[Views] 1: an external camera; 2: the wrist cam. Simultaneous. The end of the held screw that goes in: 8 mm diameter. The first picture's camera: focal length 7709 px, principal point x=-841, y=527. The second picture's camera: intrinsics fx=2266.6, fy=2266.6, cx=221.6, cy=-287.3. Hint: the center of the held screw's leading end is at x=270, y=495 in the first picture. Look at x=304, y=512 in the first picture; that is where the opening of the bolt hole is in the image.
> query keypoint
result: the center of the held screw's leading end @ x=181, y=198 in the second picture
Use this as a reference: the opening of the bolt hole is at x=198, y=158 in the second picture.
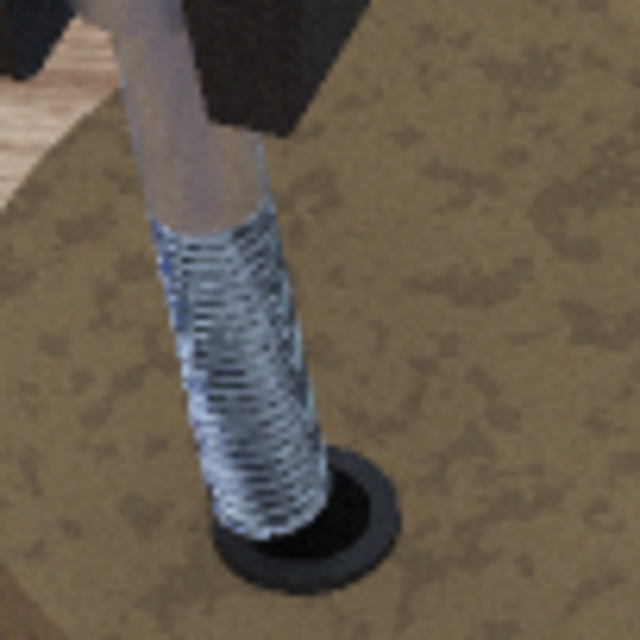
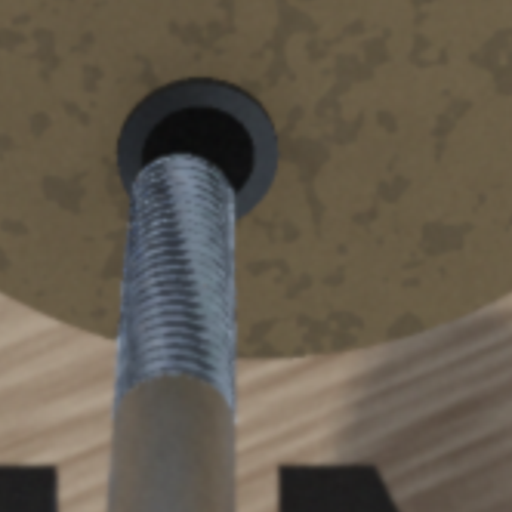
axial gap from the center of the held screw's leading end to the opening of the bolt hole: 2.9 mm
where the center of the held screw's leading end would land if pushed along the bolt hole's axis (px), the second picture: x=179, y=180
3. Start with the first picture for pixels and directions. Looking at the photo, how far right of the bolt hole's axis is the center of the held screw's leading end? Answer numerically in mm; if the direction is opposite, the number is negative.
-2.1
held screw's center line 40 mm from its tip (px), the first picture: x=179, y=58
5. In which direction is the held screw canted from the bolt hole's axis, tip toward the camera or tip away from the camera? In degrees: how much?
toward, 1°
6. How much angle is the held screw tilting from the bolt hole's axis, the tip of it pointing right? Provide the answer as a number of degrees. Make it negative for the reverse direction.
5
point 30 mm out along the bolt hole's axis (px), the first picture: x=279, y=191
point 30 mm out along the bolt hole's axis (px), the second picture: x=230, y=376
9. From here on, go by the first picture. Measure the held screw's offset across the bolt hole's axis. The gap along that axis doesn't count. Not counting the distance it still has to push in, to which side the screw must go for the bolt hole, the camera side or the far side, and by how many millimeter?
To the far side, 0.9 mm.
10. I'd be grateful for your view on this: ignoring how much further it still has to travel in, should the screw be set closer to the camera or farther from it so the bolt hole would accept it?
farther
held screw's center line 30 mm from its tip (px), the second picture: x=173, y=441
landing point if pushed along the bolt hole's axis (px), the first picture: x=272, y=525
